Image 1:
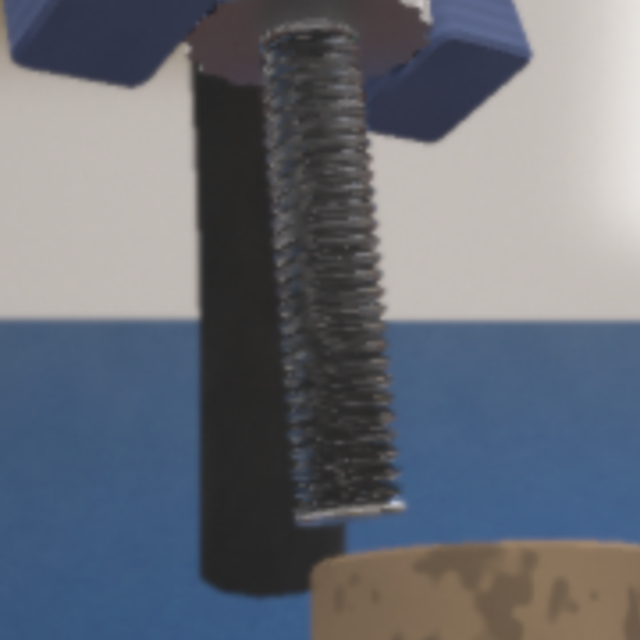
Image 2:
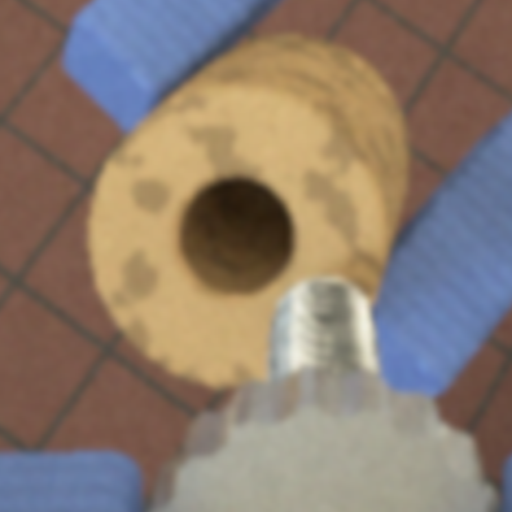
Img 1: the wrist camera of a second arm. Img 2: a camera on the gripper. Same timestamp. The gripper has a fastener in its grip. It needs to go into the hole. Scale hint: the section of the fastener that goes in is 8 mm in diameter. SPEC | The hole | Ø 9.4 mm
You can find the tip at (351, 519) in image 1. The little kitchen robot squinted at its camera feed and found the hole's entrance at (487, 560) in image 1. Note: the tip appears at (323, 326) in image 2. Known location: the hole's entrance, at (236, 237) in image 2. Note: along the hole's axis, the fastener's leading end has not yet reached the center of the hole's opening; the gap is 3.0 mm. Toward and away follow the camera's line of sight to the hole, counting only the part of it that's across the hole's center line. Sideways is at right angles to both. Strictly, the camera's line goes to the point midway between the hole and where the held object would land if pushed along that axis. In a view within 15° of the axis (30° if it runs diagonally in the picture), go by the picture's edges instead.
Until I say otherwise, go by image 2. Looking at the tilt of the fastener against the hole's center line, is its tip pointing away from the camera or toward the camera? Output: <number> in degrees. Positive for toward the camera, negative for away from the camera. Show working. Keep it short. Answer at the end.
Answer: Tip at (323, 326)
30 mm back along its center line: (323, 498)
If it were straight, that would be at (261, 498)
The difference has a component of 27.9 px toward the camera
At about 17.68 px/mm, that's 27.9 / 17.68 = 1.6 mm
Its rear end leans asin(1.6 / 30) = 3° that way, so its tip points away from the camera
Answer: -3
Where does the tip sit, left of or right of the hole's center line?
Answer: Right
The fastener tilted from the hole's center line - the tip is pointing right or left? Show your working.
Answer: Tip at (323, 326)
30 mm back along its center line: (323, 498)
If it were straight, that would be at (261, 498)
The difference has a component of 56.0 px right
At about 17.86 px/mm, that's 56.0 / 17.86 = 3.1 mm
Its rear end leans asin(3.1 / 30) = 6° that way, so its tip points left
Answer: Left
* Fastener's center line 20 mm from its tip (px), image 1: (326, 239)
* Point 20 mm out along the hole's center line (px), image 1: (477, 281)
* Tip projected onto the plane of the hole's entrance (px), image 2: (328, 313)
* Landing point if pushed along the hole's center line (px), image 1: (351, 565)
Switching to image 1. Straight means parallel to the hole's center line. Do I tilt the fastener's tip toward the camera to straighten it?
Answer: Yes.
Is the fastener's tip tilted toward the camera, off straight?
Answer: No.
